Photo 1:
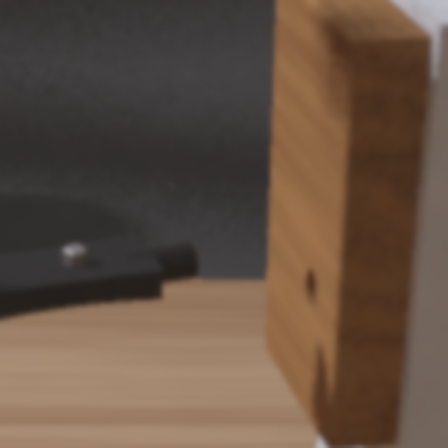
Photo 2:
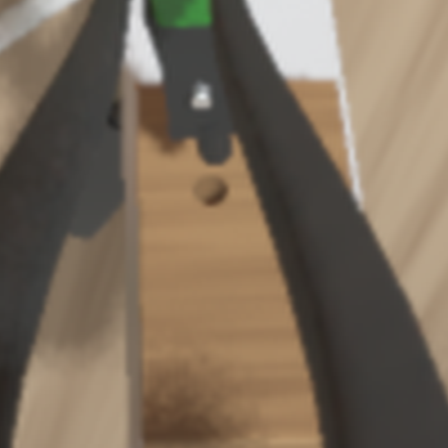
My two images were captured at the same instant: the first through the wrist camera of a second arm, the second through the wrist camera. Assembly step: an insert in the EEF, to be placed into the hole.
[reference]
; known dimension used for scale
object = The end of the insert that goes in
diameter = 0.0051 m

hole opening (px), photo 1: (311,288)
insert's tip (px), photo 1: (192,260)
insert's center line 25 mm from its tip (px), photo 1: (12,284)
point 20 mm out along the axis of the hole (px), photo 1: (171,301)
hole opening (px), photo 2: (210,189)
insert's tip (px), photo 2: (215,151)
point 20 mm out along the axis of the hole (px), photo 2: (210,105)
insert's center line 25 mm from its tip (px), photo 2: (193,37)
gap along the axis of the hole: 17.0 mm
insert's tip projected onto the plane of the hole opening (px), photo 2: (215,222)
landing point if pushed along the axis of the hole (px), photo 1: (312,249)

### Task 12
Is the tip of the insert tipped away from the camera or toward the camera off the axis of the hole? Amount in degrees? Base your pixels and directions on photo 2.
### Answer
away, 1.0 degrees

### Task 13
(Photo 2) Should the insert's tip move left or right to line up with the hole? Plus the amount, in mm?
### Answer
left, 0.7 mm

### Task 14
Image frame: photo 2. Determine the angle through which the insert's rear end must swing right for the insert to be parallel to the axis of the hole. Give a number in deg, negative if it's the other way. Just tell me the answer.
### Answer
7.1

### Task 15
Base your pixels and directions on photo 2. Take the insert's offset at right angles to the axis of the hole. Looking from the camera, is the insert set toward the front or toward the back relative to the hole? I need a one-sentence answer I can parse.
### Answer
It is set toward the front.

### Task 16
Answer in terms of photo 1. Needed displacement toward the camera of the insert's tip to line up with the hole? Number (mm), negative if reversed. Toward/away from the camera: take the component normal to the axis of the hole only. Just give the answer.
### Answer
-2.0

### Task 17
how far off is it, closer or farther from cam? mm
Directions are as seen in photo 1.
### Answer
closer, 2.0 mm
